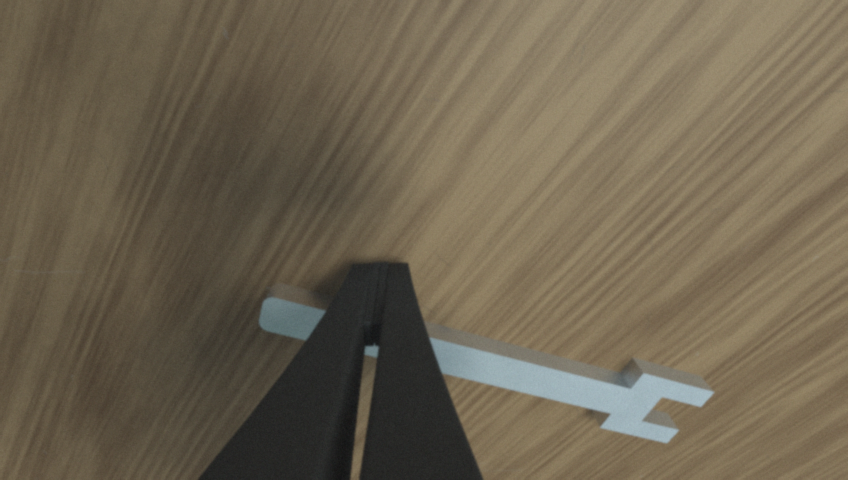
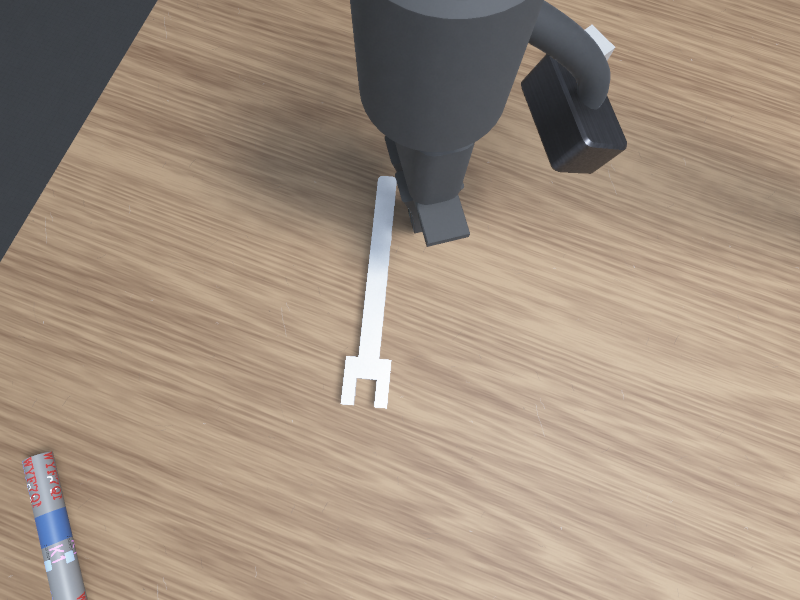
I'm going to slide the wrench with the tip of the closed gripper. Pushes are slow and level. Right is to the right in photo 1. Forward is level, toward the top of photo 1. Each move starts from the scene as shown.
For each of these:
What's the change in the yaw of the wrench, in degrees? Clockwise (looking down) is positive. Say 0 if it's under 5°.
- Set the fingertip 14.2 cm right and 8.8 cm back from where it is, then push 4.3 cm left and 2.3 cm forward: 0
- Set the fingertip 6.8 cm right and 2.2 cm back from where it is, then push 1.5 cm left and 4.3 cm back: 20
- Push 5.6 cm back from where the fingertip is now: -26
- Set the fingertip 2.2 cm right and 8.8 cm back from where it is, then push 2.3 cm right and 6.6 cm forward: 17
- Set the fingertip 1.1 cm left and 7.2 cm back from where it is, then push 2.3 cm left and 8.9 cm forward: 18
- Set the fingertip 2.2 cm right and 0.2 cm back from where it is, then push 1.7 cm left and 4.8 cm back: -22
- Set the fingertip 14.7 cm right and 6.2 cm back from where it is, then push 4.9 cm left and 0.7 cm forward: 0
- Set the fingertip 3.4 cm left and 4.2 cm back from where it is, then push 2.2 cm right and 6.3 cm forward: 27
